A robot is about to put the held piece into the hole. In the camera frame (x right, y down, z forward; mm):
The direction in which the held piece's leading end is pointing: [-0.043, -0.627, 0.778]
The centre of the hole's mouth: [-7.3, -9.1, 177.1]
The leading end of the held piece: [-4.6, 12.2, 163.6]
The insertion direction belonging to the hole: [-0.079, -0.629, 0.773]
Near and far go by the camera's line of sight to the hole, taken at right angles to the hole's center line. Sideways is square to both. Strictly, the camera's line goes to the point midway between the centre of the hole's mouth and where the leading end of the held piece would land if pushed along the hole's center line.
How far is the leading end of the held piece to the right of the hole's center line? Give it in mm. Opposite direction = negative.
0

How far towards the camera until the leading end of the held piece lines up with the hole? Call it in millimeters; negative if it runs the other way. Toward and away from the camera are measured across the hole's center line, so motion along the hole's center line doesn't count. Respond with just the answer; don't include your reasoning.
+8

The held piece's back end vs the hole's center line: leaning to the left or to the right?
Left
